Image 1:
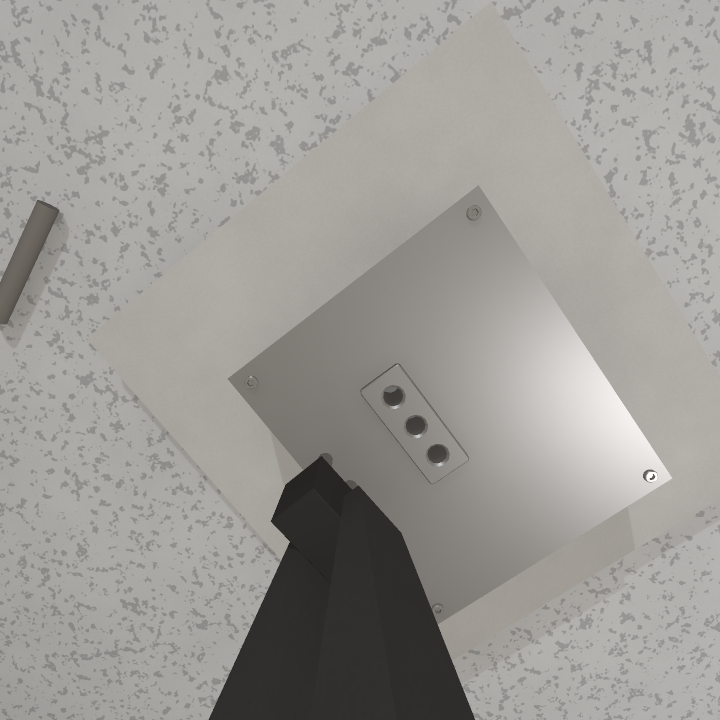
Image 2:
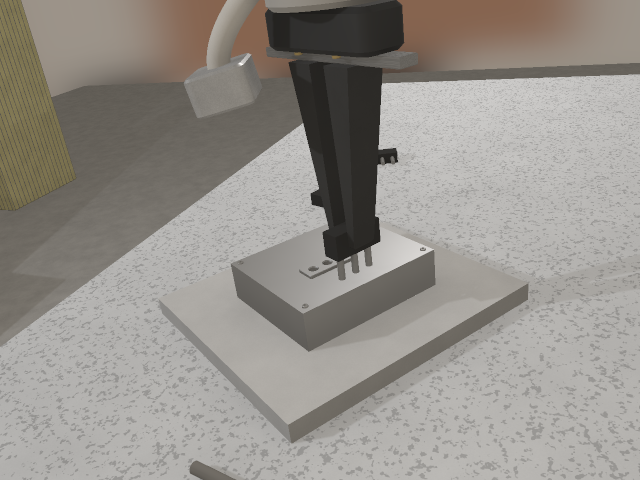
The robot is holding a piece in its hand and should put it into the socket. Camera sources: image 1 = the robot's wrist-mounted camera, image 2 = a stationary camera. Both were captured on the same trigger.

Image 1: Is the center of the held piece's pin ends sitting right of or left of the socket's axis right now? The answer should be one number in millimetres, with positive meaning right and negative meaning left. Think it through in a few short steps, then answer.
Leading end at (349, 486), socket at (415, 426)
Gap along the axis ≈ 2.1 mm
Pushed straight in, it lands at (350, 483)
Its miss has a component of 71.3 px left
Scale that way ≈ 3.12 px/mm
Offset = 71.3 / 3.12 = 22.9 mm
So: -22.9

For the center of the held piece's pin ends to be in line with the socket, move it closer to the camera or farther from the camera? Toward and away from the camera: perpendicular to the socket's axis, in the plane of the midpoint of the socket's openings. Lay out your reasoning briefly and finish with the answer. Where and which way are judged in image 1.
Image 1: leading end at (349, 486), socket at (415, 426)
Image 2: leading end at (355, 271), socket at (327, 262)
Let g be the gap along the axis, d the offset away from image 1's camera, and s the offset to the right in image 1
s ≈ -22.9 mm
In image 1 it looks 10.9 mm out along the axis: 0.36 g + 0.9 d + 0.23 s = 10.9
In image 2 it looks -8.5 mm out along the axis: 0.88 g + 0.02 d + 0.47 s = -8.5
Solving: g = 2.2 mm, d = 17.1 mm
So: Closer

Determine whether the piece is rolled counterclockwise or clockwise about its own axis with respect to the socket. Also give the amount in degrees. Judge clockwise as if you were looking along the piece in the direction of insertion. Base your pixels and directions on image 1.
3° counterclockwise
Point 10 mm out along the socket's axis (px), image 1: (420, 438)
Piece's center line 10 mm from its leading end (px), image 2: (354, 258)
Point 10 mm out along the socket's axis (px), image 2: (325, 249)
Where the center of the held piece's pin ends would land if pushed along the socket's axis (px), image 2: (356, 274)
